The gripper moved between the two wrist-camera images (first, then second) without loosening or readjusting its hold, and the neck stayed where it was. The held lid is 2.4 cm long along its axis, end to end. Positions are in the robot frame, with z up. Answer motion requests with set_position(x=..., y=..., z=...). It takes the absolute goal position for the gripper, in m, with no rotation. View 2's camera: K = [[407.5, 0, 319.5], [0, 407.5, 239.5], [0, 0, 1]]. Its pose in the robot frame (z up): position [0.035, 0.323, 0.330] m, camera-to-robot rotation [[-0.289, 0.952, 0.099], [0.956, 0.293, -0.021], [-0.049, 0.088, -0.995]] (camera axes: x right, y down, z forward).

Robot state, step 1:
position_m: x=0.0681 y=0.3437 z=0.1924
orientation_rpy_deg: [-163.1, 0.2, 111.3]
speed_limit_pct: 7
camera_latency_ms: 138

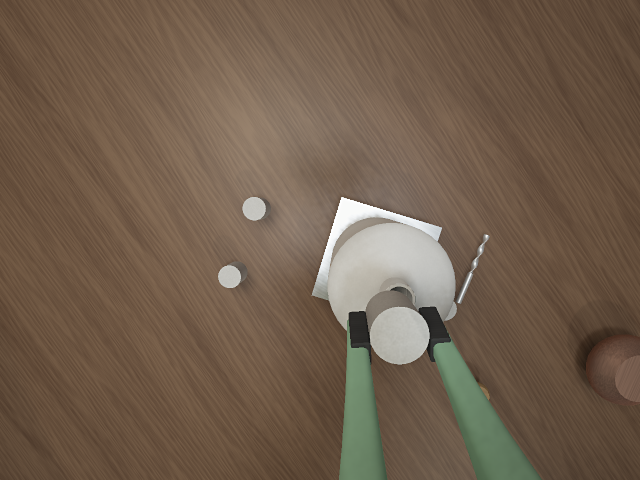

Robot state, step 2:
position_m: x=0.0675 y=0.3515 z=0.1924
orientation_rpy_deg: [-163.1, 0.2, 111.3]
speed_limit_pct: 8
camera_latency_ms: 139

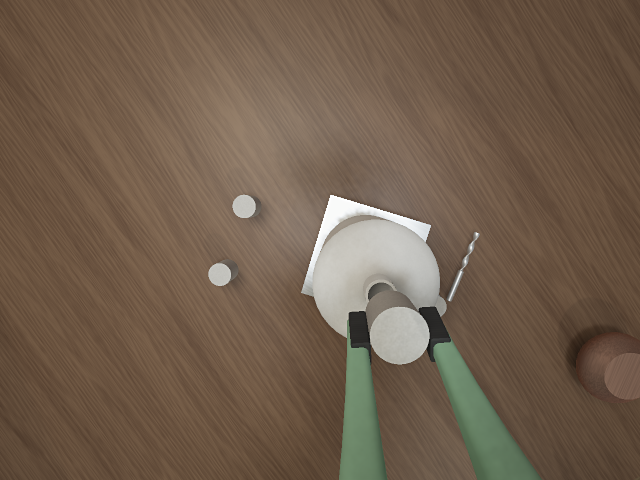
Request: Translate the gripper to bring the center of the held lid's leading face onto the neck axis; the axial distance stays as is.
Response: set_position(x=0.0675, y=0.3515, z=0.1924)

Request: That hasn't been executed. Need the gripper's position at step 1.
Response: x=0.0681 y=0.3437 z=0.1924
